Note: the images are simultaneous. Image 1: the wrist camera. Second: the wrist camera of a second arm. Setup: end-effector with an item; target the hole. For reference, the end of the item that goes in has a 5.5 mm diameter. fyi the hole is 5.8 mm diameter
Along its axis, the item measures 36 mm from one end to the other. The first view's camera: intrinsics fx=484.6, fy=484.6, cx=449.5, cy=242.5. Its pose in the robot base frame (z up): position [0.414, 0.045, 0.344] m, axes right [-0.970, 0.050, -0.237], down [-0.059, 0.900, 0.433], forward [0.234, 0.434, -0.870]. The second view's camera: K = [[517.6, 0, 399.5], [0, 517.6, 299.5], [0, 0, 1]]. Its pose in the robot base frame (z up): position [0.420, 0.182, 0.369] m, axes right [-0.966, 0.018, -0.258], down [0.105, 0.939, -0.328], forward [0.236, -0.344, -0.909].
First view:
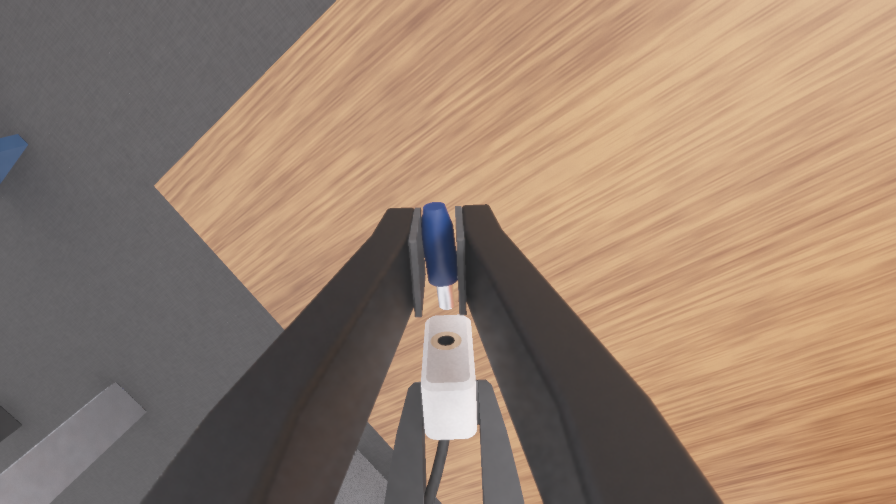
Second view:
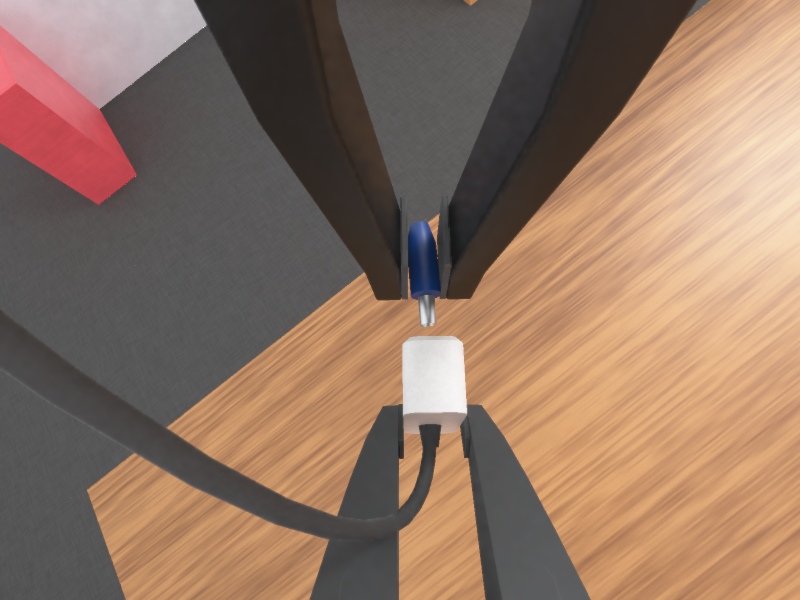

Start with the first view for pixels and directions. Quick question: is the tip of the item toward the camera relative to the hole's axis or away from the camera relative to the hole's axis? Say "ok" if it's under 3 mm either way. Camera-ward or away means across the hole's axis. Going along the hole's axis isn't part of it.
away
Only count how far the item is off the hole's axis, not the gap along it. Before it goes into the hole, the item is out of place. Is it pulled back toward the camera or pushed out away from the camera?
Pushed out
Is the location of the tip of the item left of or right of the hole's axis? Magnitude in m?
right, 0.0010 m
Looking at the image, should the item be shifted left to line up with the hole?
Yes
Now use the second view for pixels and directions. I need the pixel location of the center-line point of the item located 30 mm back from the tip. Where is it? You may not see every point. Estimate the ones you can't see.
(420, 242)
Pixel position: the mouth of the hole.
(427, 357)
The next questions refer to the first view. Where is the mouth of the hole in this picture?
(446, 340)
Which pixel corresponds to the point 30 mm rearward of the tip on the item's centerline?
(436, 224)
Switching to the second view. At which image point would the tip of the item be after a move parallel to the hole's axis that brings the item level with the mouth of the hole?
(430, 360)
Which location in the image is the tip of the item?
(429, 327)
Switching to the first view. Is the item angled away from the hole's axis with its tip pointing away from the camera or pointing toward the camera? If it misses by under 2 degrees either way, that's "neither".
away
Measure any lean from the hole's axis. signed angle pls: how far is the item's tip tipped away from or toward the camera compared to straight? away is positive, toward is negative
+3°
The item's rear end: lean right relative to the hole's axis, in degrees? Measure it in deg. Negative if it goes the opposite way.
-4
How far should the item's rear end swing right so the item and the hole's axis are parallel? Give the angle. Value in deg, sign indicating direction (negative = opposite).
4
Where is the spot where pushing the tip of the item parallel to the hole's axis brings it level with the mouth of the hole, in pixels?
(448, 333)
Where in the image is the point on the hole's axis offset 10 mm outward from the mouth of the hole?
(444, 314)
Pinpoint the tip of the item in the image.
(447, 306)
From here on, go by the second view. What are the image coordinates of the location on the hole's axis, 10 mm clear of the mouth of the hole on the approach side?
(426, 326)
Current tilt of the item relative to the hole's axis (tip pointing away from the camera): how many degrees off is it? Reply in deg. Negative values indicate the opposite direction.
3
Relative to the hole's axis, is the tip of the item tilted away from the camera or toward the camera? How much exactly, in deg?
away, 3 degrees
